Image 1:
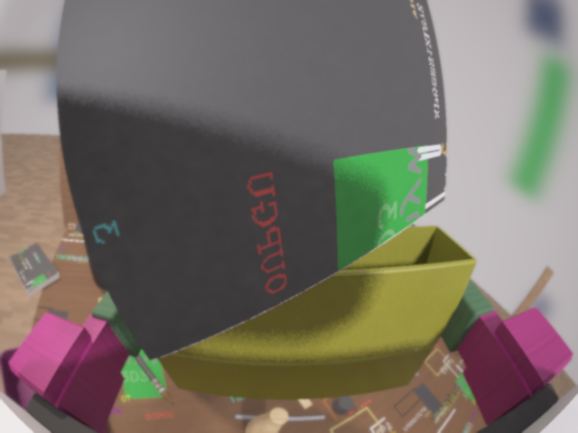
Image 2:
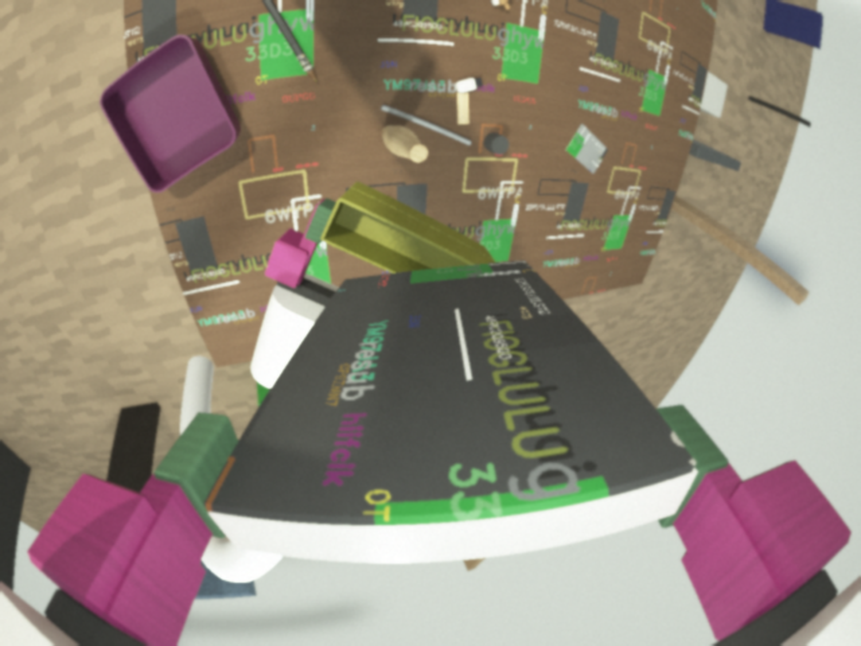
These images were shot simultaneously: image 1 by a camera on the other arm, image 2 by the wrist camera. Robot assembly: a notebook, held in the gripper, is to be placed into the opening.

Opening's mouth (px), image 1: [296, 246]
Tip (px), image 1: [347, 243]
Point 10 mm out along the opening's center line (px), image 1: [297, 204]
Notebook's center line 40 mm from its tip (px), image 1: [331, 38]
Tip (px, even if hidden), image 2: [436, 282]
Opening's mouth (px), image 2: [419, 262]
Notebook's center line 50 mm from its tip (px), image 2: [438, 332]
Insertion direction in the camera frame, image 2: [-0.07, -0.50, 0.86]
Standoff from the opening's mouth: 3 mm
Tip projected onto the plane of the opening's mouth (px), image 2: [435, 279]
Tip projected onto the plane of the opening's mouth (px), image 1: [345, 256]

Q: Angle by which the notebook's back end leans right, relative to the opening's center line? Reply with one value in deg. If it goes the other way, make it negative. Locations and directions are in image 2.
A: -3

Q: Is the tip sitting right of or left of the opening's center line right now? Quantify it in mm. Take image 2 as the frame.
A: Right, 5 mm

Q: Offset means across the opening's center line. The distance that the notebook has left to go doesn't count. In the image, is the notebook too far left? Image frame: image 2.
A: No

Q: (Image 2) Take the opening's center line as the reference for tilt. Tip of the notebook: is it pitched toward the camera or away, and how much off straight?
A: Away, 6°

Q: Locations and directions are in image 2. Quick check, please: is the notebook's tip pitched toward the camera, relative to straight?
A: No

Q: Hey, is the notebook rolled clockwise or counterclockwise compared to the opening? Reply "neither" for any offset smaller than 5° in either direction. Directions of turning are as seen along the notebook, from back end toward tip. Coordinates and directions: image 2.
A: Counterclockwise

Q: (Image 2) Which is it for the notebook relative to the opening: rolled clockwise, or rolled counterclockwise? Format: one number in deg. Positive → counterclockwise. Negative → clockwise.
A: +35

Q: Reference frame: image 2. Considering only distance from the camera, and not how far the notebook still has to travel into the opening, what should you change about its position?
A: Move it closer to the camera

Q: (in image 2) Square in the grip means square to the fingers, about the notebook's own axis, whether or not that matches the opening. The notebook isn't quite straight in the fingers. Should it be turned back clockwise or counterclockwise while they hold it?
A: It should be turned back clockwise, 6 degrees.

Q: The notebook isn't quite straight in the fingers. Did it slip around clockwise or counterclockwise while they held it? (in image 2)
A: It slipped around counterclockwise, 6 degrees.

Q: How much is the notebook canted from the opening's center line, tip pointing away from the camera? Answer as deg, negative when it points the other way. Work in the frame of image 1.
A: -2

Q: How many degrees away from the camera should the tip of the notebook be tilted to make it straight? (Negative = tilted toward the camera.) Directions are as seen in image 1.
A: 2°
